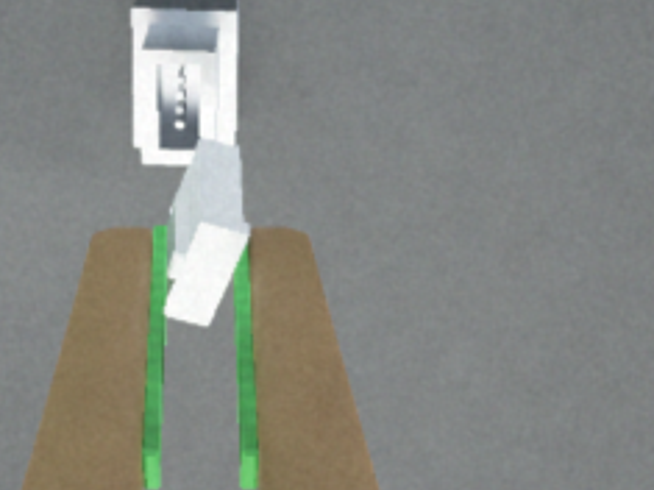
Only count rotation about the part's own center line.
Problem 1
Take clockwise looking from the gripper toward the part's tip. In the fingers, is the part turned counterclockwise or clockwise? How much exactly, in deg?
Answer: clockwise, 19°
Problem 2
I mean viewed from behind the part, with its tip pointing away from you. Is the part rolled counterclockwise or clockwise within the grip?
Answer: clockwise
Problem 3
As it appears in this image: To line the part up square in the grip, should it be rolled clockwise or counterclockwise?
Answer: counterclockwise
